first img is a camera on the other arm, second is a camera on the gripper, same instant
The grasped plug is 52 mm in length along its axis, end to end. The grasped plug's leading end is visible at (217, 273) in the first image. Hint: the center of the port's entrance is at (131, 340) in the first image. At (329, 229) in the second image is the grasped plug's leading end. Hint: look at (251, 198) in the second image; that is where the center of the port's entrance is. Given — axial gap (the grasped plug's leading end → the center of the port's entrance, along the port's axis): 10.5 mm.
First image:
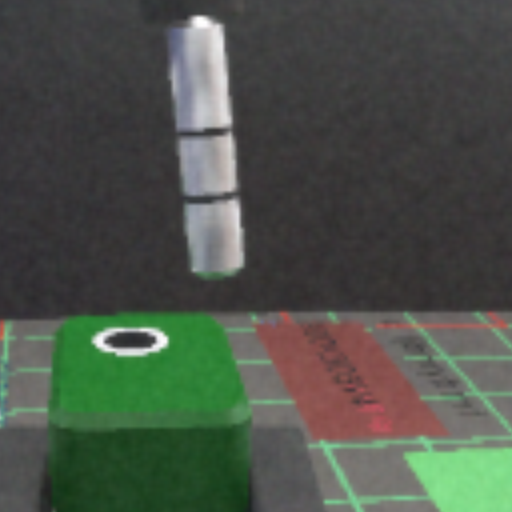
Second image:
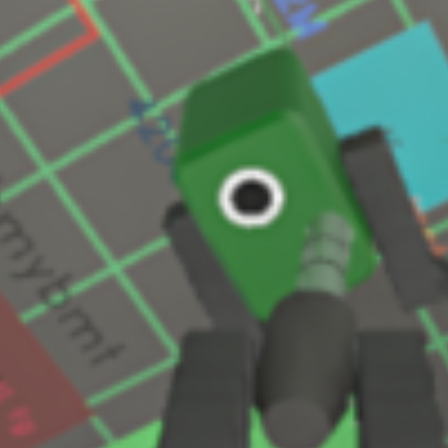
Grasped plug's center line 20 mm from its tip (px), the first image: (201, 105)
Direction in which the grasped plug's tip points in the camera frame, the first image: [0.10, 0.91, 0.41]
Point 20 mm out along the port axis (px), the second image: (251, 257)
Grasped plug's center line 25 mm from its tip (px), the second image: (316, 310)
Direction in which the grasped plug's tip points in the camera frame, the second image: [0.06, -0.53, 0.85]
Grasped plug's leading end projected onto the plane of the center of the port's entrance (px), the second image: (326, 199)
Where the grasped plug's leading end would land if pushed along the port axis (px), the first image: (215, 355)

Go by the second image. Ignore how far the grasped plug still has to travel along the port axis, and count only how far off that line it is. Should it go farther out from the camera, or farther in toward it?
Farther in toward the camera, 1 mm.

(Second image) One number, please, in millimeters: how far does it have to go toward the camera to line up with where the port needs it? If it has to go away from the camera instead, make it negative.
+1 mm

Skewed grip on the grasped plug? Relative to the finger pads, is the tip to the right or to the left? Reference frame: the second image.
Right

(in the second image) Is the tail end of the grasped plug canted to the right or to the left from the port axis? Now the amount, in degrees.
7° left

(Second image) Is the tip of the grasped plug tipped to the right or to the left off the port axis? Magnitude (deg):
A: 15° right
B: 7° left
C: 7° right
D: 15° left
C

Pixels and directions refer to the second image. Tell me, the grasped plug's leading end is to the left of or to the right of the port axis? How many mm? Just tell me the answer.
11 mm right

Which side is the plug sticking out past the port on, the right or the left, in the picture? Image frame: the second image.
right

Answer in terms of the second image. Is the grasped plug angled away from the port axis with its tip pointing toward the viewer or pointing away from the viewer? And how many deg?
2° away

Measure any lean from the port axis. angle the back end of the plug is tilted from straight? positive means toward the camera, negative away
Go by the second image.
+2°

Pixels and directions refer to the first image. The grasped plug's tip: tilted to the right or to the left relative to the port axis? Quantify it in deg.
6° right

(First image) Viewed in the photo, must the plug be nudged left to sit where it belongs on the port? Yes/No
Yes
